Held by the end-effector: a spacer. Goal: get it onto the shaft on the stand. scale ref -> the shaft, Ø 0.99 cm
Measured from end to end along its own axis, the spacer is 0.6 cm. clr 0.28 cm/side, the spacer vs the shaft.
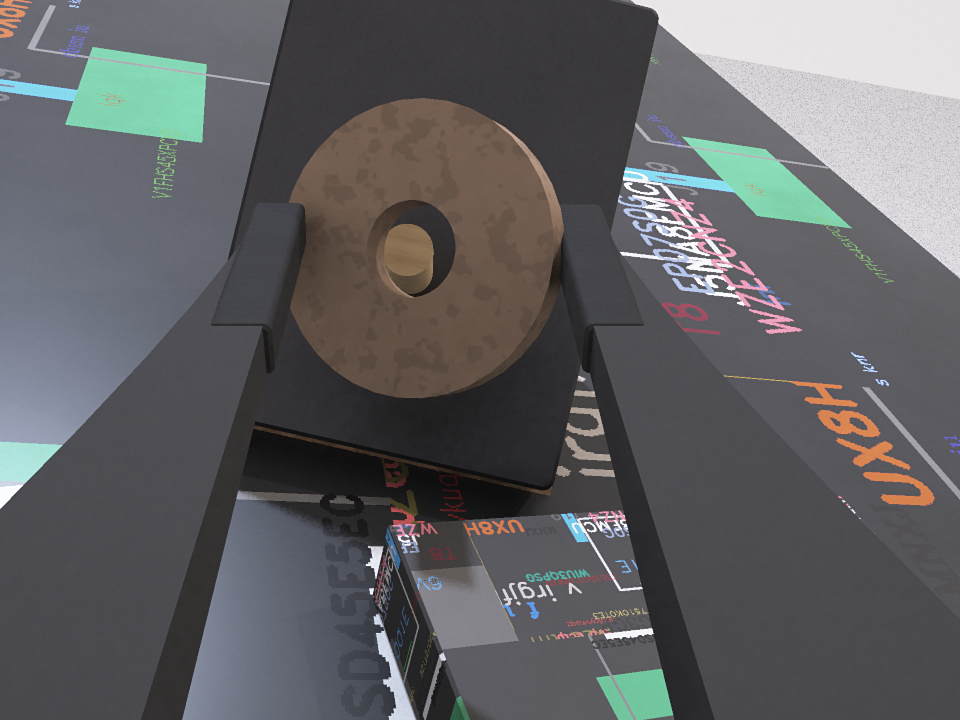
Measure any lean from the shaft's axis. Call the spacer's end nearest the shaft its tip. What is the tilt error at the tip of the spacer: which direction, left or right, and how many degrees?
Right, 24°
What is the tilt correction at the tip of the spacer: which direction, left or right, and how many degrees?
Left, 24°
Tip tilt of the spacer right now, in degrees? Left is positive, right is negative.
-24°
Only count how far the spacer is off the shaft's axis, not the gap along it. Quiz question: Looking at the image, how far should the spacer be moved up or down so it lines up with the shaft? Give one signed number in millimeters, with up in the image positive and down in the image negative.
+3.5 mm
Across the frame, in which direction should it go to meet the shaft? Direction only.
left
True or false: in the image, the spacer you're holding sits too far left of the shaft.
False
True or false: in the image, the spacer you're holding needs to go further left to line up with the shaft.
True
